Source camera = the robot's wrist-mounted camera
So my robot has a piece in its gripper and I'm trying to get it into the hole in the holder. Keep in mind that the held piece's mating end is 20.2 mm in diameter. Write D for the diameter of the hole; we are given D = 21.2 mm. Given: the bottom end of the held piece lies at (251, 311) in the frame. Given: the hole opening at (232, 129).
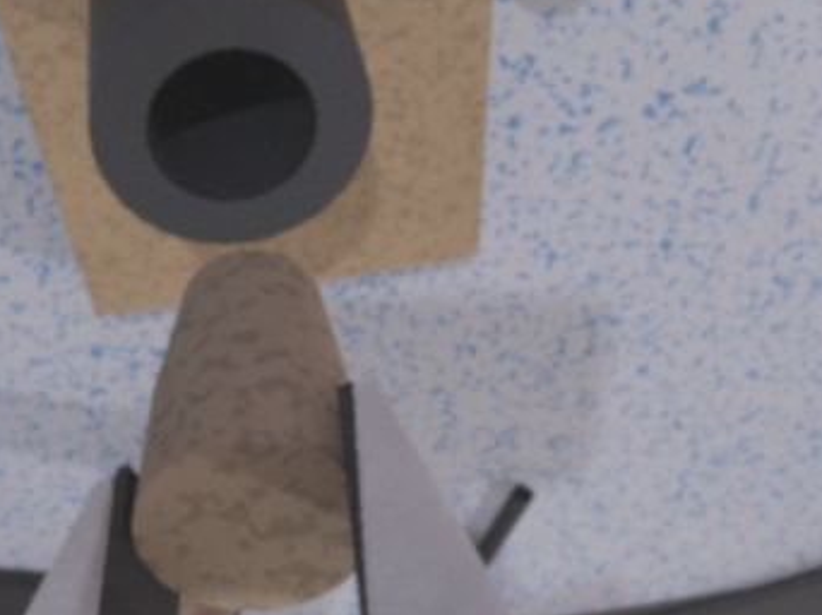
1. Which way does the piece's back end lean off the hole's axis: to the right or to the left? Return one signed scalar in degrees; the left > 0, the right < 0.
4

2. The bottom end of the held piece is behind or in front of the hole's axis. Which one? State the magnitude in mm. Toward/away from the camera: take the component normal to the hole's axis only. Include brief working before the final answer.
Tip at (251, 311), hole at (232, 129)
Gap along the axis ≈ 26.8 mm
Pushed straight in, it lands at (232, 167)
Its miss has a component of 37.7 px away from the viewer
Scale that way ≈ 6.98 px/mm
Offset = 37.7 / 6.98 = 5.4 mm
Final answer: behind, 5.4 mm

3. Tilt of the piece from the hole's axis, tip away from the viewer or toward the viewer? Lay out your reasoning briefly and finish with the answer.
If it were straight, the piece would be seen about 42° from end-on
It's seen about 34° from end-on
Its back end leans 42 - 34 = 8° toward the viewer, so its tip points away from the viewer
Final answer: away

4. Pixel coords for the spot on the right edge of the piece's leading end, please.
(322, 304)

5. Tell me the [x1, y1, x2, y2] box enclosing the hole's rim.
[145, 48, 317, 201]

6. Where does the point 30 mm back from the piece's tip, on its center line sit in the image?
(253, 499)

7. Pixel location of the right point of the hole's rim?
(317, 117)

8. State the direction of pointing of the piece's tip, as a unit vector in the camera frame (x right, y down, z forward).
[0.00, -0.70, 0.72]

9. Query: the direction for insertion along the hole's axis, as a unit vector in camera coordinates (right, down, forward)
[-0.09, -0.79, 0.61]
